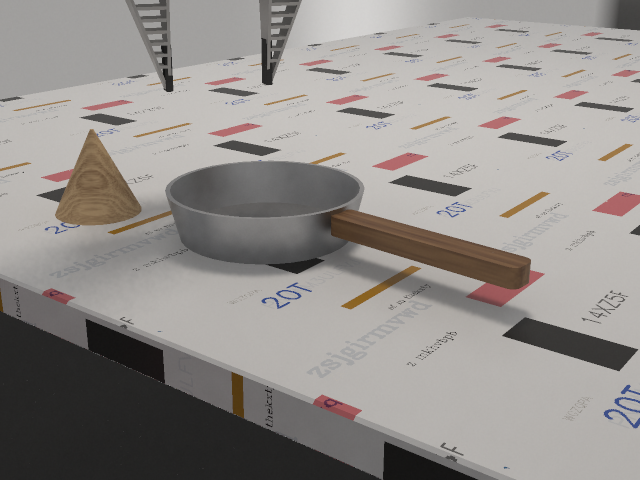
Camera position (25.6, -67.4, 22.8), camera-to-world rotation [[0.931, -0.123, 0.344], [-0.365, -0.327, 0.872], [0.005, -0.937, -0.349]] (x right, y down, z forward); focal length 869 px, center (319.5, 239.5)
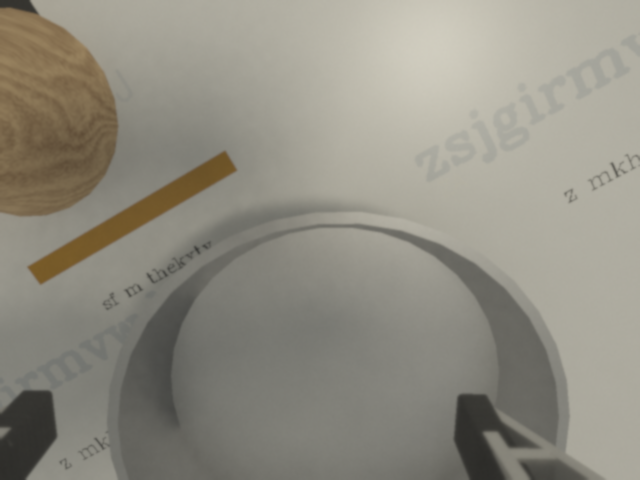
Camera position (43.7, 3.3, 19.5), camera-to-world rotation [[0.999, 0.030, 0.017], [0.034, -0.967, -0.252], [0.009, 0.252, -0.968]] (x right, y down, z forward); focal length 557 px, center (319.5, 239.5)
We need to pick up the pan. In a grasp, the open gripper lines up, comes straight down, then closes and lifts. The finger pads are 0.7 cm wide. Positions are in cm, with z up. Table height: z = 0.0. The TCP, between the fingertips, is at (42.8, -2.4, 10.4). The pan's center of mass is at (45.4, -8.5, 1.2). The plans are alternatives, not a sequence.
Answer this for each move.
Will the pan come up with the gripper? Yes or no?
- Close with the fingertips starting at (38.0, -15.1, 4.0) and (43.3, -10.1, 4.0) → No
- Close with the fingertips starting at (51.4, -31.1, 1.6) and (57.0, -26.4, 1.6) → No
